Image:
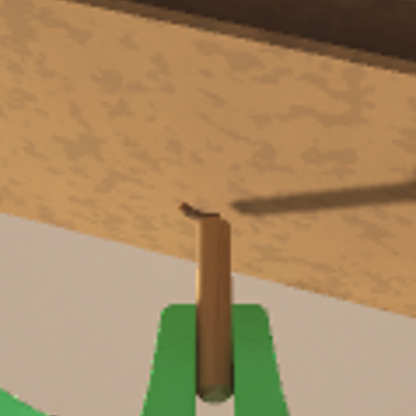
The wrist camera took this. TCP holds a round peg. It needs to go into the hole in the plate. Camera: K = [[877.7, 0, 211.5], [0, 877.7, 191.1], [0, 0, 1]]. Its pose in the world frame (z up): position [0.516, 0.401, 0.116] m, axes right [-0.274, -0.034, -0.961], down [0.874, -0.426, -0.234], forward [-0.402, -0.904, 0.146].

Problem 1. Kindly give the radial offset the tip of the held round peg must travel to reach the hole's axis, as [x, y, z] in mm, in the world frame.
[0.0, -2.5, 2.9]

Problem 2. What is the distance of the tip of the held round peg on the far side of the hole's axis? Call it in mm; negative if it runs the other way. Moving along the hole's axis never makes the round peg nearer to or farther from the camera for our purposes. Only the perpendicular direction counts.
-2.9

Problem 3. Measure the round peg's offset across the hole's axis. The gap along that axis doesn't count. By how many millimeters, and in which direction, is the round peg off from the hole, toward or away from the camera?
2.9 mm toward the camera

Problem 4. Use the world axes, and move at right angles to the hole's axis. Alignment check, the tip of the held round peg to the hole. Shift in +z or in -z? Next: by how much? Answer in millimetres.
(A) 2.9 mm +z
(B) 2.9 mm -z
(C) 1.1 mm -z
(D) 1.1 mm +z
A

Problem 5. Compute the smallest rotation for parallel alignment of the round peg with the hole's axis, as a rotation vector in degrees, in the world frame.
[0, -16, -12]

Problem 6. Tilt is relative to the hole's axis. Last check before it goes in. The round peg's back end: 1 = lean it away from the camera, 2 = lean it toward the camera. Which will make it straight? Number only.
1

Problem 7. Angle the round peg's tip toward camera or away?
toward

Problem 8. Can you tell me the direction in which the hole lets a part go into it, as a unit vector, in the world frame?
[-1.00, 0.00, 0.00]

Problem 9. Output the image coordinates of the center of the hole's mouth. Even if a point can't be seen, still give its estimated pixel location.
[200, 213]

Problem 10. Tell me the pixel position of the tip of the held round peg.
[213, 222]

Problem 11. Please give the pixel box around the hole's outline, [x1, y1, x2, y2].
[181, 203, 220, 222]

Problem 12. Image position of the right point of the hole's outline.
[219, 219]

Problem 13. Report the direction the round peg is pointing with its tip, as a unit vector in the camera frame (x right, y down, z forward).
[0.00, -0.80, 0.60]

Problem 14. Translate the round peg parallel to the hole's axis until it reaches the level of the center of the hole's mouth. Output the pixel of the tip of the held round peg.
[217, 211]
